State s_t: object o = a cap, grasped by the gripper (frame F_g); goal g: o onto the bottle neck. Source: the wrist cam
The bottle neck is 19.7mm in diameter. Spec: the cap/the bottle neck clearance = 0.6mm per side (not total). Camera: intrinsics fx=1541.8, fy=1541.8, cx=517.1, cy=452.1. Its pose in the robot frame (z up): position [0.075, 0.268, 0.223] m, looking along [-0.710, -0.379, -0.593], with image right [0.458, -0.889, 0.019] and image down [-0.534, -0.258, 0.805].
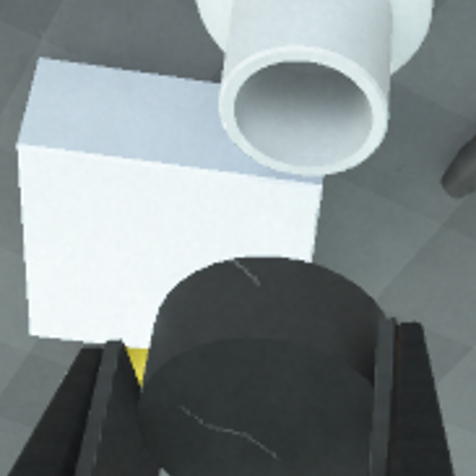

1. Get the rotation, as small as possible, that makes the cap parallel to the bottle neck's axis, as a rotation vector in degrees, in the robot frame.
[3, -5, 0]
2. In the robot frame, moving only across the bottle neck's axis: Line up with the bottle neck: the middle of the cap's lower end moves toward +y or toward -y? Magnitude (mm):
0 mm
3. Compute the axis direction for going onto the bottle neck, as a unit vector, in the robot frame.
[0.00, 0.00, -1.00]
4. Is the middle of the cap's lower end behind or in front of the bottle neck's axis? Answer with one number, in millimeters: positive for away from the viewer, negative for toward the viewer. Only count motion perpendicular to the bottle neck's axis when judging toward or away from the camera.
1
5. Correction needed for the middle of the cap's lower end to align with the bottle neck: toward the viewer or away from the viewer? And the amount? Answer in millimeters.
Toward, 1 mm
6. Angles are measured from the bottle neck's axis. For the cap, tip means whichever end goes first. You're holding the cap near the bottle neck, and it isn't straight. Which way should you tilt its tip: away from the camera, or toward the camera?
toward
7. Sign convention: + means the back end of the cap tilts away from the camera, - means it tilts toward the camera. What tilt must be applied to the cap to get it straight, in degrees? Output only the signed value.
+6
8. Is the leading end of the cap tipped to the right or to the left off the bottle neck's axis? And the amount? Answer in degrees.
Right, 1°
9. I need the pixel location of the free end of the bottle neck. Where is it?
(303, 115)
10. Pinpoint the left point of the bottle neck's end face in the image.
(218, 104)
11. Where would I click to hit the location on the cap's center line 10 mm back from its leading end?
(267, 415)
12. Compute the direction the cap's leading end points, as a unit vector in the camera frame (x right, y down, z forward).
[-0.02, -0.74, 0.67]
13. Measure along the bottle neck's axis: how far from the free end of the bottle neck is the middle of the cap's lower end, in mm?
35 mm
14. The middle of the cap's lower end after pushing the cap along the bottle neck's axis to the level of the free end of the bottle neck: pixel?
(297, 118)
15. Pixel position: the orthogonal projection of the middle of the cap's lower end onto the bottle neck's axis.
(282, 342)
